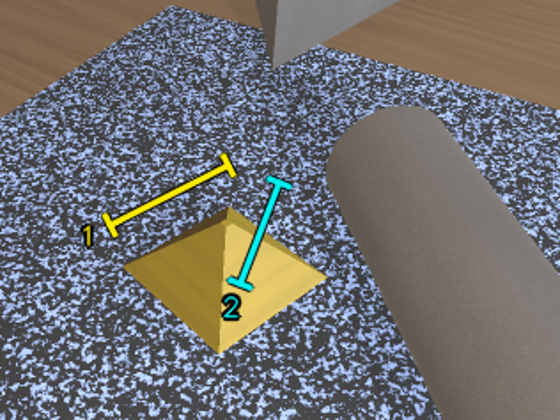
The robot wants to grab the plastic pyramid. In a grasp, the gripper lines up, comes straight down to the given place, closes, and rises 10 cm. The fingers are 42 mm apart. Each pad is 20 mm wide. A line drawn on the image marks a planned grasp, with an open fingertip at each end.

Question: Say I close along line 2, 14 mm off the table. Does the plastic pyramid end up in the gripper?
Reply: No.
